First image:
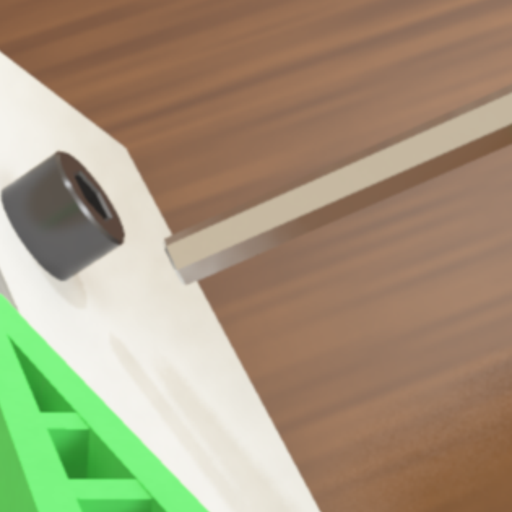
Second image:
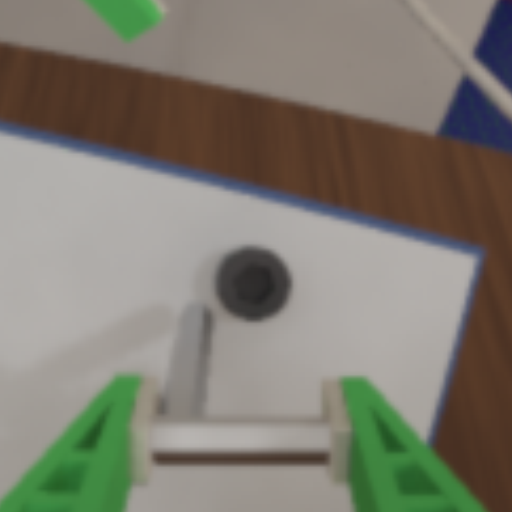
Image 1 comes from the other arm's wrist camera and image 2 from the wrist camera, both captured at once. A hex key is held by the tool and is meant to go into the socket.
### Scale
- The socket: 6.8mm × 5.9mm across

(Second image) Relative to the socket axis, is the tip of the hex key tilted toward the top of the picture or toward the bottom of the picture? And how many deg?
Up, 10.6 deg

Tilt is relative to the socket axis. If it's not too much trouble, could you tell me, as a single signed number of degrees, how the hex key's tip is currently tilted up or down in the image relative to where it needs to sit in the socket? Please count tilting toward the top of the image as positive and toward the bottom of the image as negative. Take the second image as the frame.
+10.6°

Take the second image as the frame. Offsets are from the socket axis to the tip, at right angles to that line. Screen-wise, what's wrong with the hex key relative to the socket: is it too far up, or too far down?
It's too far down on the screen.

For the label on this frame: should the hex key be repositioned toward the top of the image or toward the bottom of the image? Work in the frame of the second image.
Top

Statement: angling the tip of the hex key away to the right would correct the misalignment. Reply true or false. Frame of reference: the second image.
false

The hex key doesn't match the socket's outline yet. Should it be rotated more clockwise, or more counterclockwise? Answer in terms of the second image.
It should be rotated more clockwise.

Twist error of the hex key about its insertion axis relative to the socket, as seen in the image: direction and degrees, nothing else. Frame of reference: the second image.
counterclockwise 14.8°
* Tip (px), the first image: (172,263)
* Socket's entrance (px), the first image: (92,195)
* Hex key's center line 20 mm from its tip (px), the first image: (345,187)
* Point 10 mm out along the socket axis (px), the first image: (167,145)
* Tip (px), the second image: (196,316)
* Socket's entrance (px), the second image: (254,284)
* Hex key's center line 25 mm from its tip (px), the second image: (188,367)
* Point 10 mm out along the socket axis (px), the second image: (262,289)
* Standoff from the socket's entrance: 3 mm
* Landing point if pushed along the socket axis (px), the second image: (195,315)
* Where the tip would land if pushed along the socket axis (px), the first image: (153,275)
